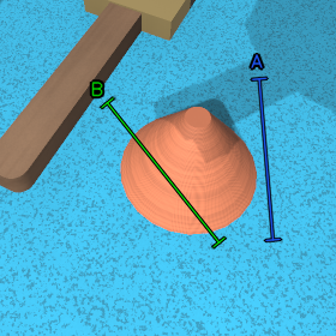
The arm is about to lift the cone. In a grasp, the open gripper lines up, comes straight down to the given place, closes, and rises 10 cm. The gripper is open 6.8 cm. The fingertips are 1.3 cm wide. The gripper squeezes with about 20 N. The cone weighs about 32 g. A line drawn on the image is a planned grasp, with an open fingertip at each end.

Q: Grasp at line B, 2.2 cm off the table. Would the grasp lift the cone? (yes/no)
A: no
